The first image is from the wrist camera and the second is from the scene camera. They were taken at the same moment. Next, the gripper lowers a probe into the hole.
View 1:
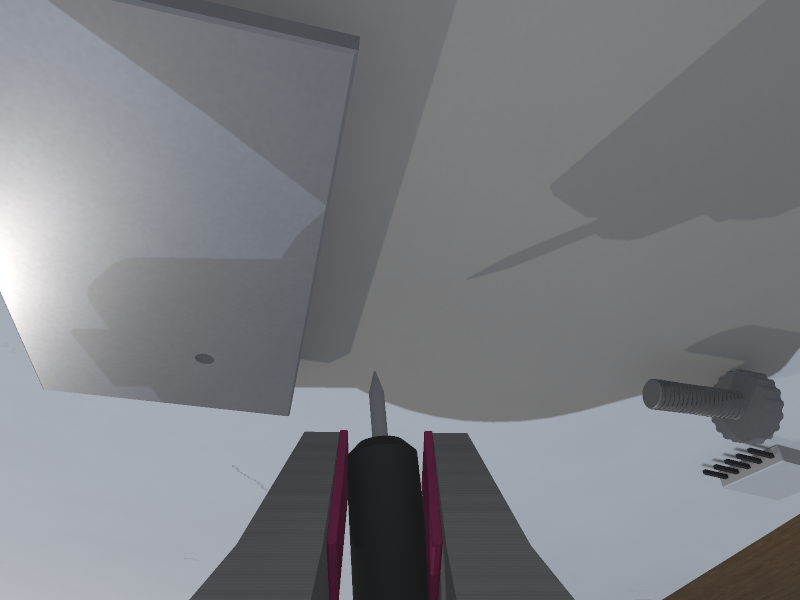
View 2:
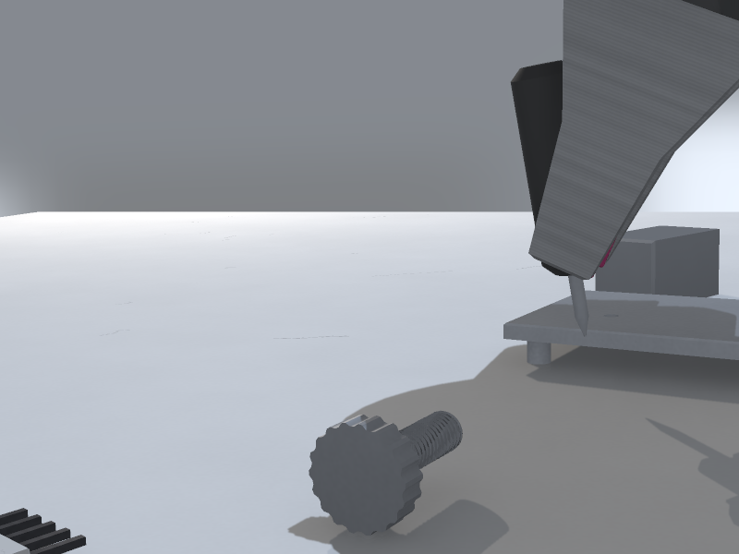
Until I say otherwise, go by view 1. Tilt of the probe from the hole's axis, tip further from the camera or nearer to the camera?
Nearer

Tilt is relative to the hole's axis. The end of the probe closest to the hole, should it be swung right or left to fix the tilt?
It should be swung right.

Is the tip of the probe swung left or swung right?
It's swung left.

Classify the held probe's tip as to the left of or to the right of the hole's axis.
Right

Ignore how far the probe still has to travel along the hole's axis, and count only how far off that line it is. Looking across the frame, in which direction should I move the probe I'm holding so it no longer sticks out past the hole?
To the left.
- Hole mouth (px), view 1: (204,358)
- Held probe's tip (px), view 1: (374,371)
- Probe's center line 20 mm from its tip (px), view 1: (384,490)
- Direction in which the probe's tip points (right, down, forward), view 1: [-0.10, -0.85, 0.52]
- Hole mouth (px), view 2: (611,315)
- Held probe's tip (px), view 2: (585,336)
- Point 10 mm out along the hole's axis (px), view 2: (611,268)
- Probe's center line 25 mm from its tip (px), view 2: (563,204)
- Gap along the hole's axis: 2 mm
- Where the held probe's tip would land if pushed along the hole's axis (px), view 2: (585,344)
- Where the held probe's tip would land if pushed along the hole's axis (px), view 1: (374,364)
